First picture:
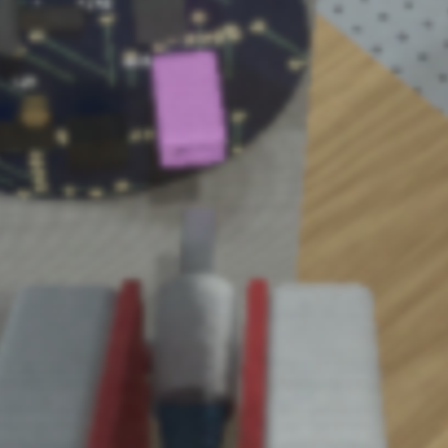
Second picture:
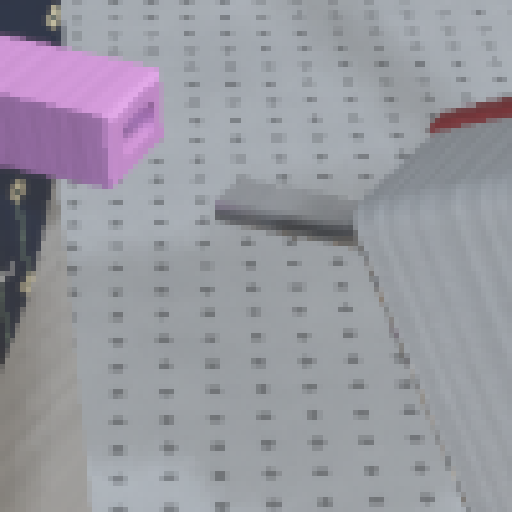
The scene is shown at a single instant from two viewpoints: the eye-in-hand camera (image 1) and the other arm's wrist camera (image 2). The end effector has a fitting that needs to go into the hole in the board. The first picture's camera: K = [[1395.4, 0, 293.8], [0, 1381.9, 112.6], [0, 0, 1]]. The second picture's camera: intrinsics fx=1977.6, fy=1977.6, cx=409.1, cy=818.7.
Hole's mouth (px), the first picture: (193, 152)
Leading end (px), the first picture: (199, 212)
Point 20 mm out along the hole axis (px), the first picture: (207, 280)
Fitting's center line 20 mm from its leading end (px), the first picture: (195, 336)
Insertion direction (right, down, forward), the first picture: [-0.13, -0.77, 0.63]
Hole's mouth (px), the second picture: (138, 129)
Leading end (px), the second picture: (229, 200)
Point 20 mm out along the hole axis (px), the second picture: (403, 188)
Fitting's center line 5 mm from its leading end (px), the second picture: (290, 211)
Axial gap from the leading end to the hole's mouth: 6.9 mm
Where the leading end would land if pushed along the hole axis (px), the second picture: (142, 180)
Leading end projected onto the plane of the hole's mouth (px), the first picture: (194, 170)

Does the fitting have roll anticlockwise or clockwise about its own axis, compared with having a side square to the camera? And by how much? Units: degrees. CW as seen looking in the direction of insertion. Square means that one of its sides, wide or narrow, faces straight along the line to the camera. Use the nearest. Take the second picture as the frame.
Hard to tell from this view: probably between 23 degrees anticlockwise and 59 degrees anticlockwise. A closer look or another angle would help.

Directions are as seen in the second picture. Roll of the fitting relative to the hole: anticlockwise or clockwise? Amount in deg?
Can't tell exactly from this view: probably between 16 degrees clockwise and 17 degrees anticlockwise. A closer look or another angle would help.

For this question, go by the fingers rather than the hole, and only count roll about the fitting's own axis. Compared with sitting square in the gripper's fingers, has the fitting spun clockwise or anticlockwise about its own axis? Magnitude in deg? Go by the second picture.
Can't tell exactly from this view: somewhere between 29 degrees clockwise and 4 degrees anticlockwise. I'd look again from closer, or from another side.
